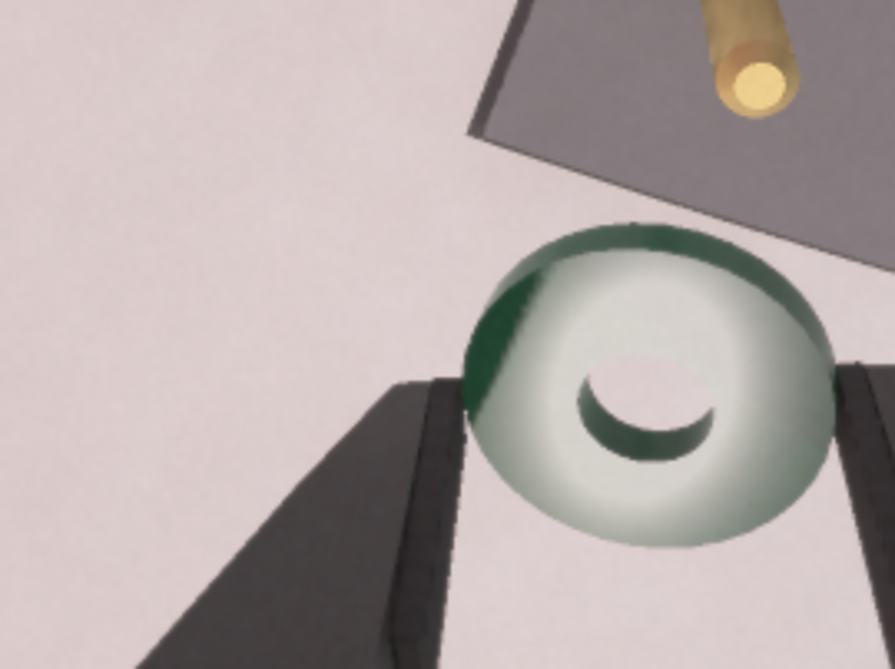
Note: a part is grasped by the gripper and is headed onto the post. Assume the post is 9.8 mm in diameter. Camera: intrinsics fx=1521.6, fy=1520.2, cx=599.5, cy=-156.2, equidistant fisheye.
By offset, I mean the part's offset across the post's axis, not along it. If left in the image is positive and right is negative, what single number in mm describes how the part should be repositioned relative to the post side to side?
-14.0 mm

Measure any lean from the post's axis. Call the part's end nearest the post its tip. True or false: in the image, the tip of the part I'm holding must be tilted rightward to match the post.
False

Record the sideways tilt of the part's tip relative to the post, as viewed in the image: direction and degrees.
Right, 10°

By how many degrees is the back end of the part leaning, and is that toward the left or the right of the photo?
10°, toward the left.
